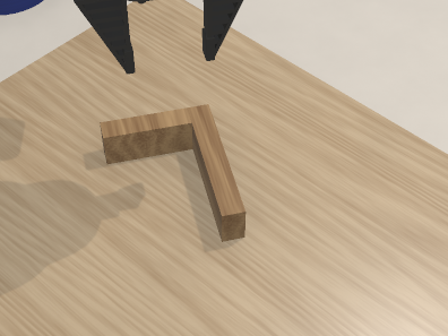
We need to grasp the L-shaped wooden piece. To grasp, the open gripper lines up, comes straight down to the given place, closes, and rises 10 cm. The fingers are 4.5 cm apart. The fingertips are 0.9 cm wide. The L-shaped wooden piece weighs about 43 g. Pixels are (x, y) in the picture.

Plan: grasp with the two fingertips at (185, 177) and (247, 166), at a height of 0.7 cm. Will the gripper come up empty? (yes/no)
no
